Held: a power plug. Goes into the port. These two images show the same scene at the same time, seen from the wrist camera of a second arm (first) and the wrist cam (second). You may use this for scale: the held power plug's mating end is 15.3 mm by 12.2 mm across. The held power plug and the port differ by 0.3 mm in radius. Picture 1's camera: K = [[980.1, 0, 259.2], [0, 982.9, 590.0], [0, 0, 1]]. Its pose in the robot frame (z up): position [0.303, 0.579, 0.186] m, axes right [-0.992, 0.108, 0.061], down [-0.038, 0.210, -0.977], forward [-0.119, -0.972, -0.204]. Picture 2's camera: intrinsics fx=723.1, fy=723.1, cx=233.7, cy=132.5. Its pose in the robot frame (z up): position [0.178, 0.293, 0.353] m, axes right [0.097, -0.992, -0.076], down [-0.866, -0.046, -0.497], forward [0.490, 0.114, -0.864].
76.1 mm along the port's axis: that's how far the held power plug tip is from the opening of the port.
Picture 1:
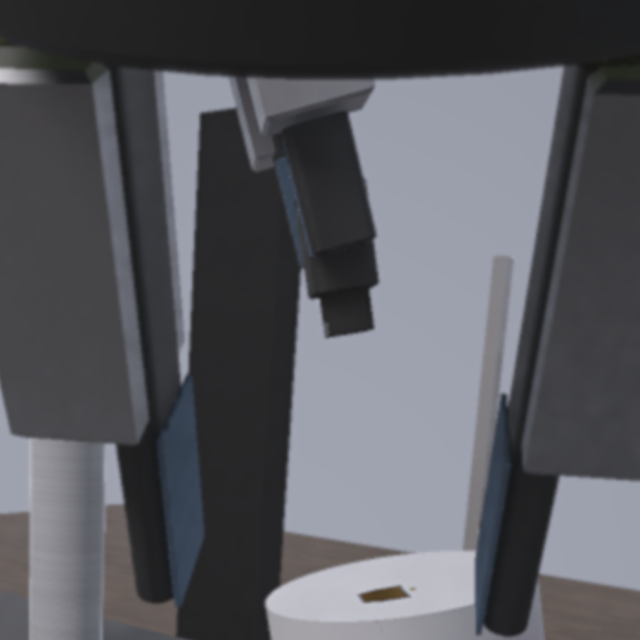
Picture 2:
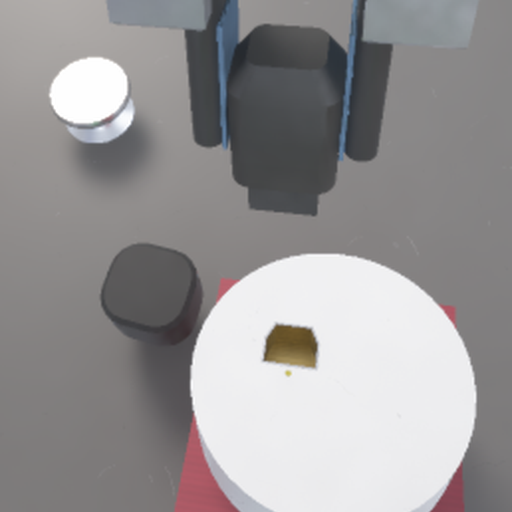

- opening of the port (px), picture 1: [382, 594]
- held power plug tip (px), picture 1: [348, 334]
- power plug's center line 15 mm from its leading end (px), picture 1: [341, 278]
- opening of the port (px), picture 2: [291, 345]
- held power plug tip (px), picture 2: [285, 192]
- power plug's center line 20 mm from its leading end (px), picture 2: [286, 133]
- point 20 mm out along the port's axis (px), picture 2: [292, 313]
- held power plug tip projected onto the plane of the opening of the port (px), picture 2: [282, 343]
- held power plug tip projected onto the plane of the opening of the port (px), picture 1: [384, 596]
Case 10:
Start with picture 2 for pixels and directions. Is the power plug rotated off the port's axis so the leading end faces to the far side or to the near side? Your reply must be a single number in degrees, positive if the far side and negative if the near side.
0.0
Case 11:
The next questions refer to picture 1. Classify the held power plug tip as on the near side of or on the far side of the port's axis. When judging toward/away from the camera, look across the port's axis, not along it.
near side
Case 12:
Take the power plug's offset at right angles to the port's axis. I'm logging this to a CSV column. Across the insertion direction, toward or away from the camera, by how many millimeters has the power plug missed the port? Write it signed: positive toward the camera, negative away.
2.7
